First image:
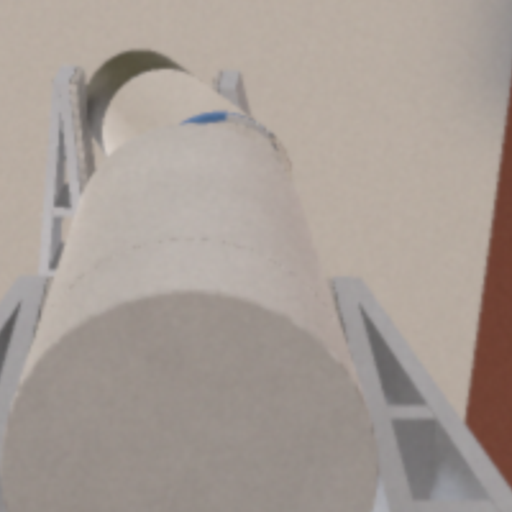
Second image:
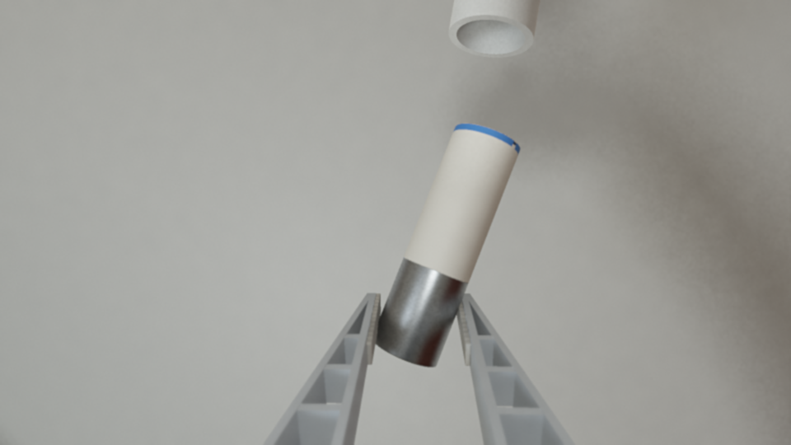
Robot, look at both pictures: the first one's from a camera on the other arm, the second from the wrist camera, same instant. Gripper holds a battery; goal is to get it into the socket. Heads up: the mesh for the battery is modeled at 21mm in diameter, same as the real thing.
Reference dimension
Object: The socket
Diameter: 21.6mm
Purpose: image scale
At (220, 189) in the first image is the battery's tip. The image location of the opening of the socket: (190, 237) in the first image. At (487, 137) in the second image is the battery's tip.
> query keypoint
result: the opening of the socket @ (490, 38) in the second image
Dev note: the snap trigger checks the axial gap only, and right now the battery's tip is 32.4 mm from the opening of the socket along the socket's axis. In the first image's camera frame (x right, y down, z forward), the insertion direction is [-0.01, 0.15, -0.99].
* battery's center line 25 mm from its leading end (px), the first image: (185, 152)
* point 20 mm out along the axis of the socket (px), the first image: (190, 195)
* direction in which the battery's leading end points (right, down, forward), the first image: [0.19, 0.15, -0.97]
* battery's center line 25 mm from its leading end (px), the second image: (458, 213)
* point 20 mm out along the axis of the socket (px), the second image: (479, 99)
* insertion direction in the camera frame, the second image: [0.18, -0.98, 0.06]
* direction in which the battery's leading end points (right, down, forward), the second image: [0.37, -0.93, 0.05]
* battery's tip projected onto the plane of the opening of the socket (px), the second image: (504, 36)
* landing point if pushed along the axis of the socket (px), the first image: (226, 255)

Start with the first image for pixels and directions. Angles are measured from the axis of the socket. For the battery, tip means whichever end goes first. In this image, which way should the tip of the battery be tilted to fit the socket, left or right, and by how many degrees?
Left, 11 degrees

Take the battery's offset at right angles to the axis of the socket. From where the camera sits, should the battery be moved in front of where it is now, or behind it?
in front

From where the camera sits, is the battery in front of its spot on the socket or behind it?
behind
